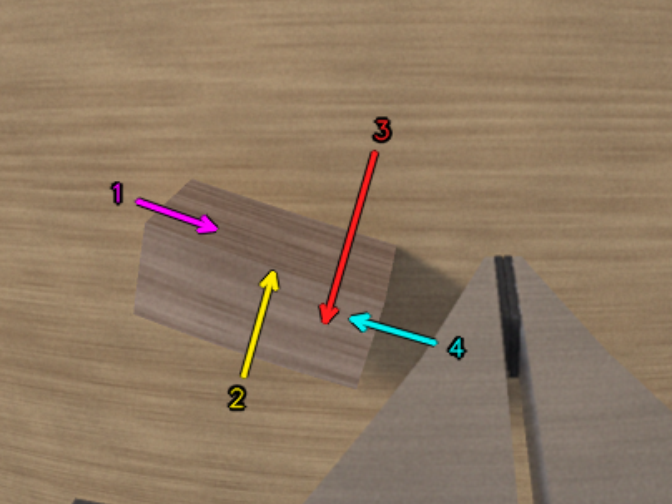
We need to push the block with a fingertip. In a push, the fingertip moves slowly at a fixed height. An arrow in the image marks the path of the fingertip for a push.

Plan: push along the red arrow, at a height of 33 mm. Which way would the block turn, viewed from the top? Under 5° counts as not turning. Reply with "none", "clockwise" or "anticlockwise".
clockwise
